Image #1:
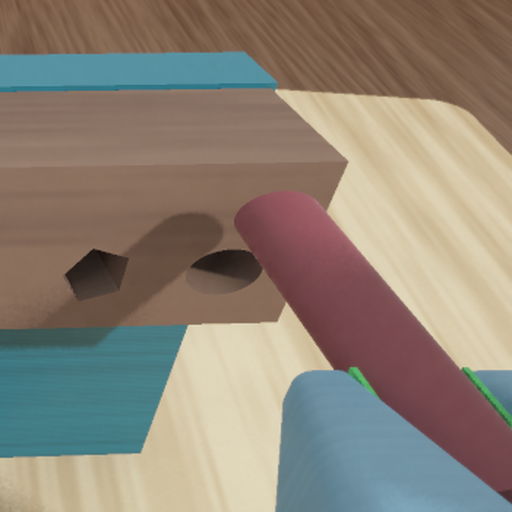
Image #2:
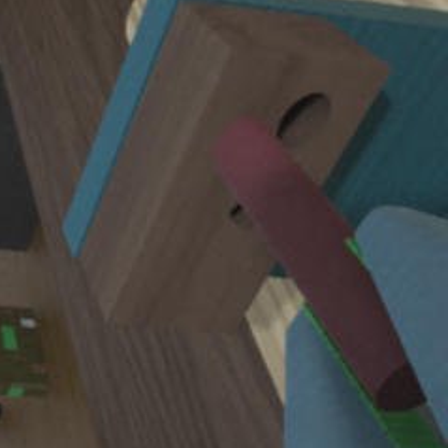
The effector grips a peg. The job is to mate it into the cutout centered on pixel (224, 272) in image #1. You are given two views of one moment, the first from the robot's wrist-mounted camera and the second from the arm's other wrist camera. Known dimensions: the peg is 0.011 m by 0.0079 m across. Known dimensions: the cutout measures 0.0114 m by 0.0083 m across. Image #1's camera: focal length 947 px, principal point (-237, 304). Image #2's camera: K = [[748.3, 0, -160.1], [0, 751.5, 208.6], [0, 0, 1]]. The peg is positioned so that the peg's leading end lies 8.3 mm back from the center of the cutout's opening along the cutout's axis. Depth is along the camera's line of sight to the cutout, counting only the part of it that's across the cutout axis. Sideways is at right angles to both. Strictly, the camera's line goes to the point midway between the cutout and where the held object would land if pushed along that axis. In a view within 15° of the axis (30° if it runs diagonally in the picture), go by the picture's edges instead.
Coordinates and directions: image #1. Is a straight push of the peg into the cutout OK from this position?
No. Tilt the peg's back end 2° right, pivoting on its tip. Move the peg 9.6 mm left and 11.8 mm away from the camera. Then push it straight in.
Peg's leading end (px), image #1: (276, 216)
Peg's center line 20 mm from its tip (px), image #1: (351, 313)
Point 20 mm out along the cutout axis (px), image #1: (289, 363)
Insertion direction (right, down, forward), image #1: [-0.05, -0.62, 0.78]
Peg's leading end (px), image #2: (238, 144)
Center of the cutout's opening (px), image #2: (303, 121)
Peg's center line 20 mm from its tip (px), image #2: (296, 220)
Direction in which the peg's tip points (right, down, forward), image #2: [0.00, -0.62, 0.78]
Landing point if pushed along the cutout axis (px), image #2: (217, 119)
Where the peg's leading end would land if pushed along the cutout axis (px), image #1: (248, 183)
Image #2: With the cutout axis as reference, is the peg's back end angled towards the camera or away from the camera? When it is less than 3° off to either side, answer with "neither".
neither
